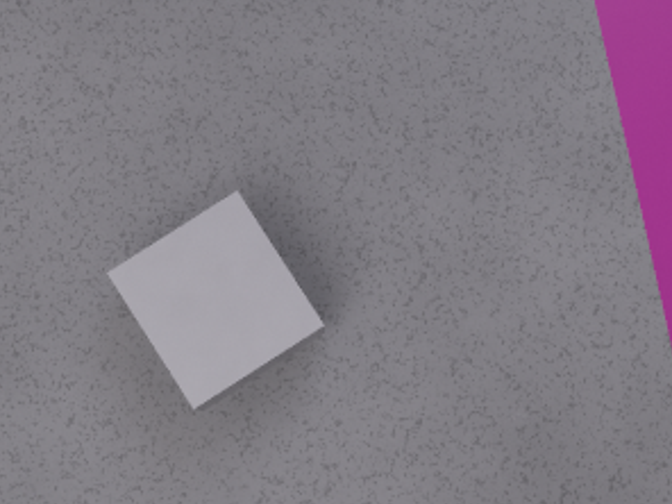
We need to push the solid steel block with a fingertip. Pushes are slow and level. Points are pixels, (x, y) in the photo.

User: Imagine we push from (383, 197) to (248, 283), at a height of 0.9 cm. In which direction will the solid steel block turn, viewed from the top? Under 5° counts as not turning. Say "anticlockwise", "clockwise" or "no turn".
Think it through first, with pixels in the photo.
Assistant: In the photo, it goes mostly left.
The center of mass is at (219, 304).
The push's line passes through the center of mass.
Pushing left, through the center of mass, slides it with almost no turn.
Answer: no turn
